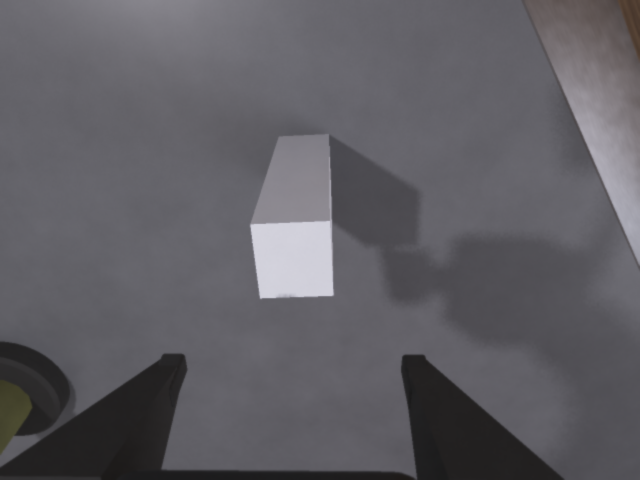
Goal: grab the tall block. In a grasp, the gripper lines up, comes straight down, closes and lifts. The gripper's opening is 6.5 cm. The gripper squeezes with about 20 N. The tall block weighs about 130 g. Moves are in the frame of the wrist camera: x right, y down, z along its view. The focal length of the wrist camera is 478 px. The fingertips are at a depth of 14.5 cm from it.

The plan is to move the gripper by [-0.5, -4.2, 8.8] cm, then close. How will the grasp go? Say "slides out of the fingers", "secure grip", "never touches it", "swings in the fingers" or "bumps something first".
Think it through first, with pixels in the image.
Open fingertips: [225, 230] and [359, 230]
Their height above the table: 9.3 cm
Way in: clear.
The fingers overlap it by 3.6 cm from their tips.
Width at the pads: 3.1 cm
Once gripped, the pads press on it head-on.
Weight: about 130 g
Center of mass: [300, 200], 0.4 cm horizontally from the middle of where it's gripped
The pads can hold that.
Answer: secure grip
